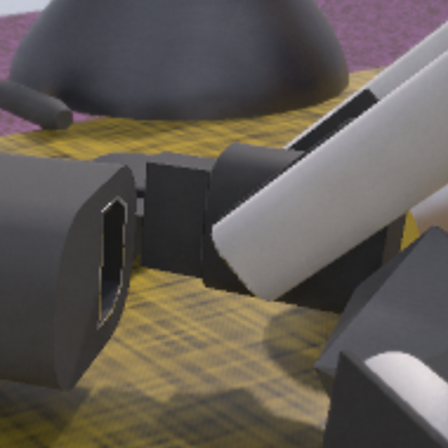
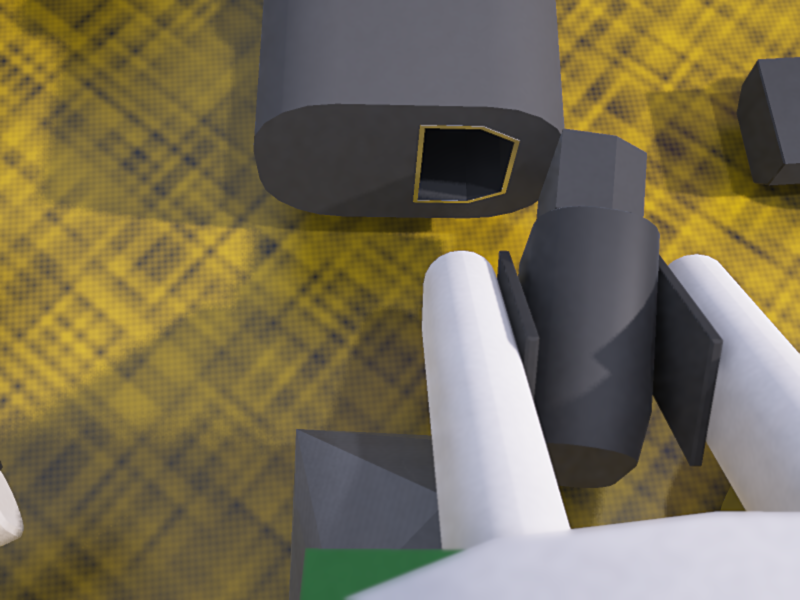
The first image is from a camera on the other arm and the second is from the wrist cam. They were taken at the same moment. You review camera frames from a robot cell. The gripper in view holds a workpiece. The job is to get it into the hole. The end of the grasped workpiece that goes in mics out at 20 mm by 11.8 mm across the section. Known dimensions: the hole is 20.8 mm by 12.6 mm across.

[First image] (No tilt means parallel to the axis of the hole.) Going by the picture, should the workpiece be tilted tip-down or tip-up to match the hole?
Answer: tip-down
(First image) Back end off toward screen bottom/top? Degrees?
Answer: Toward screen bottom, 3°
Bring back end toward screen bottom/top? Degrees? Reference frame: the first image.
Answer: Toward screen top, 3°
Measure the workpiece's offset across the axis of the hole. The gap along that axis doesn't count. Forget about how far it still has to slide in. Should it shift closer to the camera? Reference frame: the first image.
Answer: Yes
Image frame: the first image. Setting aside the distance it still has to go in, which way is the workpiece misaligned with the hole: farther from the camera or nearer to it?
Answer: Farther
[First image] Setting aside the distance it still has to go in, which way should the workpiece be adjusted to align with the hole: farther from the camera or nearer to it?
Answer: Nearer
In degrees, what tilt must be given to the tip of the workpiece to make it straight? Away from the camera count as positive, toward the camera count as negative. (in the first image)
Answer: -7°
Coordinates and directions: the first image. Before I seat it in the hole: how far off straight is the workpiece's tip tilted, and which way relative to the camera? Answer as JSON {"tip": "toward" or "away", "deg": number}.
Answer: {"tip": "away", "deg": 7}
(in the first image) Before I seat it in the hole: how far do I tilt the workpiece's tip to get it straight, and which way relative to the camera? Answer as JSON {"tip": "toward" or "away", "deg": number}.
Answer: {"tip": "toward", "deg": 7}
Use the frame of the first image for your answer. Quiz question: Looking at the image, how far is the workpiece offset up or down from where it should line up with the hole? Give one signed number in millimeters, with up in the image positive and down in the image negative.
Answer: +10.2 mm
